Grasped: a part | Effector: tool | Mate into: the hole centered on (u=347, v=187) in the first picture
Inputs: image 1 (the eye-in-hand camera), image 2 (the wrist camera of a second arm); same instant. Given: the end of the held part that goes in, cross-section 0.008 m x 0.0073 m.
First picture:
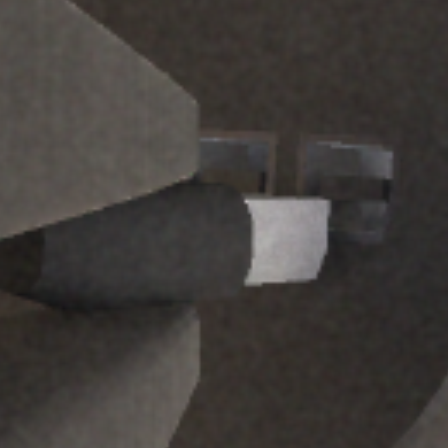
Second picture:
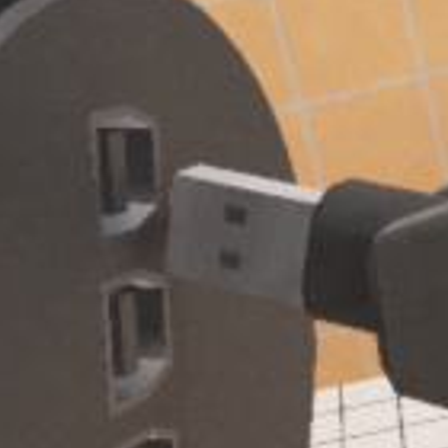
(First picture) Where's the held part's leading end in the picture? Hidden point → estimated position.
(294, 236)
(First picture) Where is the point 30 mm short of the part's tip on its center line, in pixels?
(54, 245)
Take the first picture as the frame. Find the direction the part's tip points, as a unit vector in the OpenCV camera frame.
[0.62, 0.08, 0.78]
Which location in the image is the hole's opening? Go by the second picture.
(127, 173)
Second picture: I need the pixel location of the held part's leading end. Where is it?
(187, 214)
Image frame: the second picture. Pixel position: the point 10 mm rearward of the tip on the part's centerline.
(303, 240)
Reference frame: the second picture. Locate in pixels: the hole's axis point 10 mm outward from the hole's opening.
(243, 175)
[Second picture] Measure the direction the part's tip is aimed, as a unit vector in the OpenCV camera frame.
[-0.90, -0.20, 0.39]
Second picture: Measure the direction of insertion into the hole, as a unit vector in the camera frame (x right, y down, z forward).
[-0.88, -0.02, 0.47]
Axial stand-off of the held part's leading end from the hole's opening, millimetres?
2.4 mm
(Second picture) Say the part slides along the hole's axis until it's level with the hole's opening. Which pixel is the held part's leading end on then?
(162, 213)
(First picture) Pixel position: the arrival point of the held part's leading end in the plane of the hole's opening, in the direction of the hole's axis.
(305, 237)
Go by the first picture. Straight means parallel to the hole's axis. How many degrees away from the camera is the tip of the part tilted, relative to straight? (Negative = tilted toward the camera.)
-11.0°
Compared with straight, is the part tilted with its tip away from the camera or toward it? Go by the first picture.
It's tilted with its tip toward the camera.
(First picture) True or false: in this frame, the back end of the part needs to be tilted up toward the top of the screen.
True
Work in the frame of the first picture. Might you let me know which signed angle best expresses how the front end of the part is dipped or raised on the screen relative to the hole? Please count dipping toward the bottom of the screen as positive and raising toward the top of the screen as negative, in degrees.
-2.3°
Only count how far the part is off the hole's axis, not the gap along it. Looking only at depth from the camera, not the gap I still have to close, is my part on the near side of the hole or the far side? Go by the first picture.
It's on the far side.
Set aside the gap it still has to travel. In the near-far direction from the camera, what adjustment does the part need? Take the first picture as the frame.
Move it nearer the camera.
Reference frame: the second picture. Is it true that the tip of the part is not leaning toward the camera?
No
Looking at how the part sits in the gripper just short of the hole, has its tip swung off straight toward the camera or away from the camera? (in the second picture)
Its tip has swung 4.3° toward the camera.
